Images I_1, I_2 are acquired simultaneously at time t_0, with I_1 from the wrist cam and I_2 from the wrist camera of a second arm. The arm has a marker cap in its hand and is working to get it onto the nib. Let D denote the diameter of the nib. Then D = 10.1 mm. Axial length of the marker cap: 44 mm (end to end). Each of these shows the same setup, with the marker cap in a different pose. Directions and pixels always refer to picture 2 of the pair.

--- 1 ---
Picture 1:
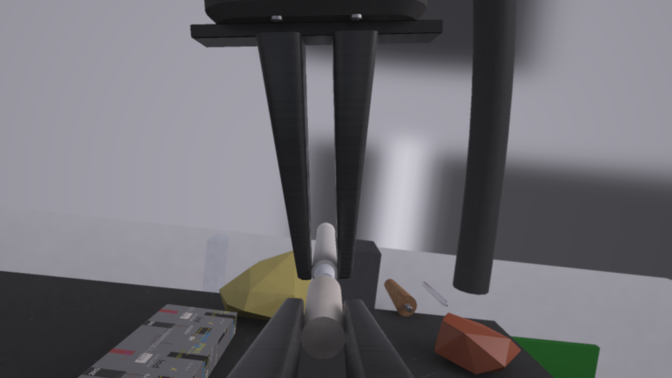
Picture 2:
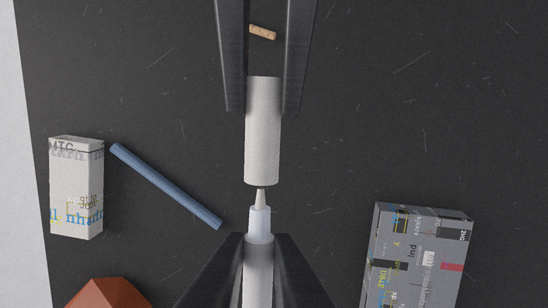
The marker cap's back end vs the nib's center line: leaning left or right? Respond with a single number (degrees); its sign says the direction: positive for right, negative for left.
0
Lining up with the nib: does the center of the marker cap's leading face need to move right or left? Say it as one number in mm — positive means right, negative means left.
0
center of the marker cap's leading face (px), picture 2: (261, 181)
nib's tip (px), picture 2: (260, 188)
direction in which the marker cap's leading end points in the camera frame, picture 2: [-0.04, 0.98, 0.19]

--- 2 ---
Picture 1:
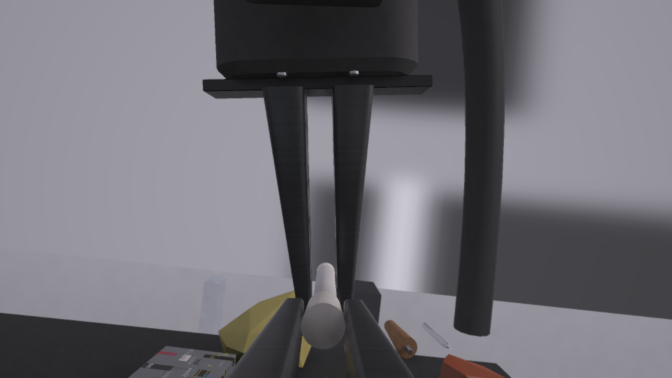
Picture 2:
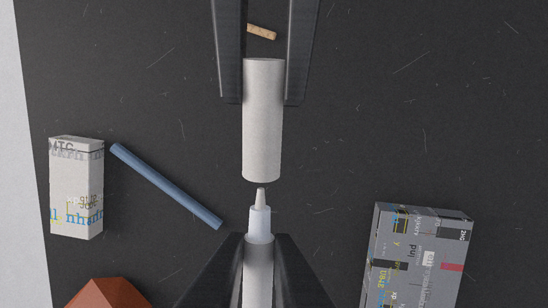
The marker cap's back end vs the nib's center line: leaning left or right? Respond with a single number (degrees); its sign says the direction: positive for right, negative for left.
0
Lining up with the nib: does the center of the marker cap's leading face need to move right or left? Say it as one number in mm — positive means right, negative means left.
0
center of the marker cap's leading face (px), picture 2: (261, 175)
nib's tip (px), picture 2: (260, 188)
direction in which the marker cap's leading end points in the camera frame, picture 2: [-0.04, 0.94, 0.35]

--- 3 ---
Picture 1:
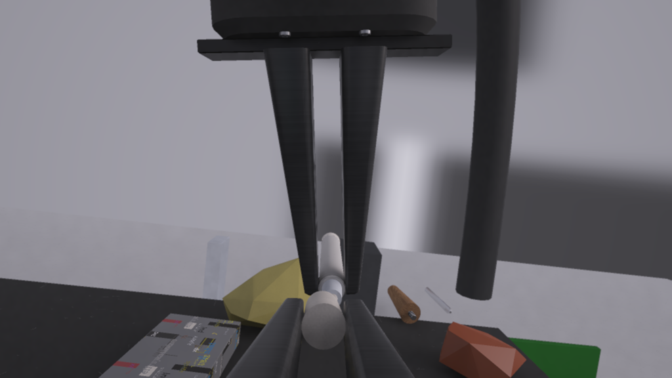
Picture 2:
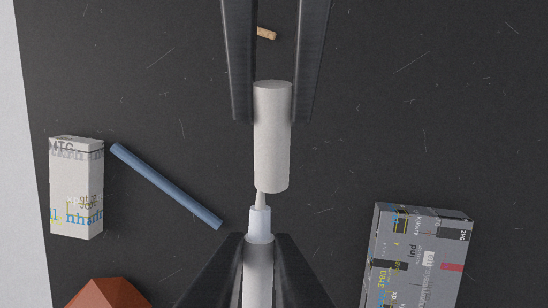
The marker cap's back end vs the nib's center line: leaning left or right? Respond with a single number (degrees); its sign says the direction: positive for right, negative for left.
-2
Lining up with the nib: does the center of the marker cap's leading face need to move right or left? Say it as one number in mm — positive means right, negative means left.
-5
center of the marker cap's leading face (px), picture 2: (271, 184)
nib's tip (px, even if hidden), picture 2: (260, 188)
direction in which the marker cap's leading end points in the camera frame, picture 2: [-0.01, 0.90, 0.43]

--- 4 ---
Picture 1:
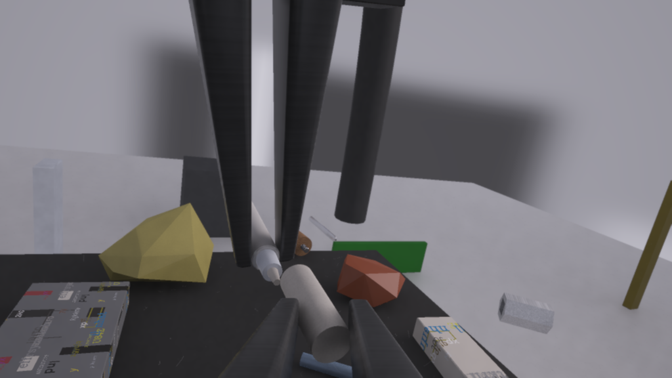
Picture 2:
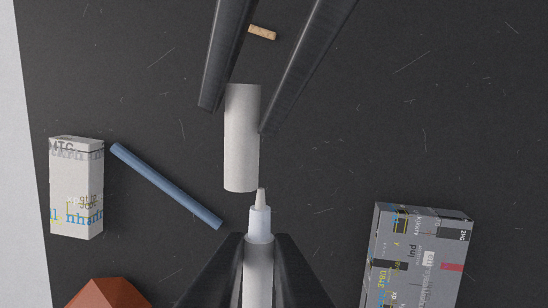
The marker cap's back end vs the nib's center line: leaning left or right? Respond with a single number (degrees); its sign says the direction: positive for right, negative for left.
0
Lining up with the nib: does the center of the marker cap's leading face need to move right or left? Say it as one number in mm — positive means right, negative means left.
9
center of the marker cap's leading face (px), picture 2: (241, 187)
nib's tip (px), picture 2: (260, 188)
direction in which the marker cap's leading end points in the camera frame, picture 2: [-0.04, 0.98, 0.19]
